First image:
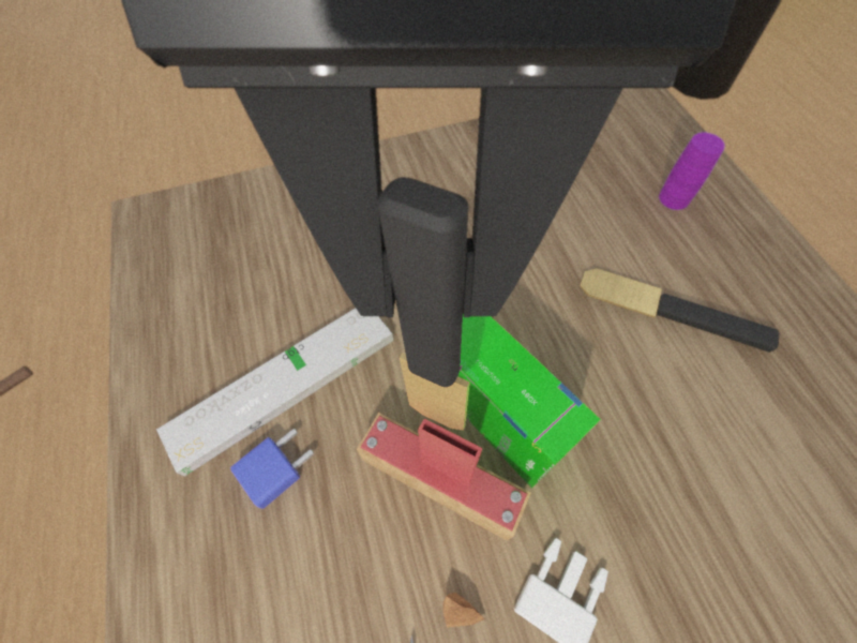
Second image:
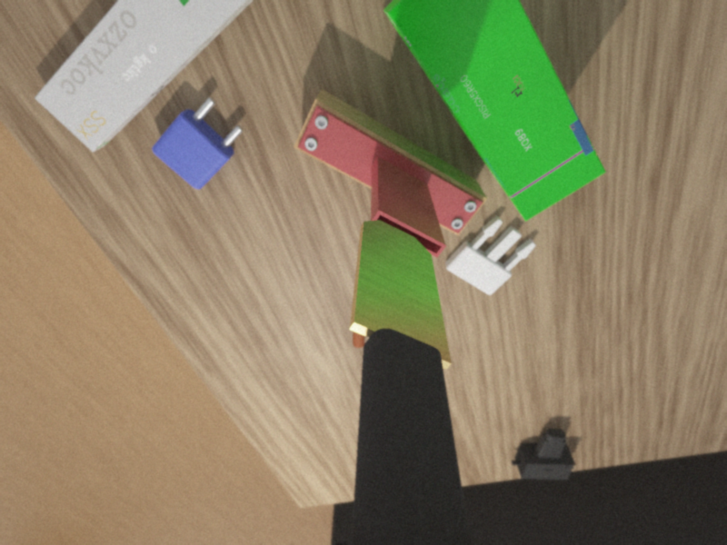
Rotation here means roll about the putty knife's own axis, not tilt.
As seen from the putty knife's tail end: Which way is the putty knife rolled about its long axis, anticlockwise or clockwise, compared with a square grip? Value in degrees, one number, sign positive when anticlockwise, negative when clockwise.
-26
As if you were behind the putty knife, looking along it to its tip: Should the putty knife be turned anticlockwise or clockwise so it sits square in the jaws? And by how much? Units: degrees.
anticlockwise, 26°
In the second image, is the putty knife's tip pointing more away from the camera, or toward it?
away
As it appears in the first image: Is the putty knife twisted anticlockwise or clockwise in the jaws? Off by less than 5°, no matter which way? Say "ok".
clockwise
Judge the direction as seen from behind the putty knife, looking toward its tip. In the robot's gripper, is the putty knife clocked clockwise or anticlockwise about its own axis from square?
clockwise
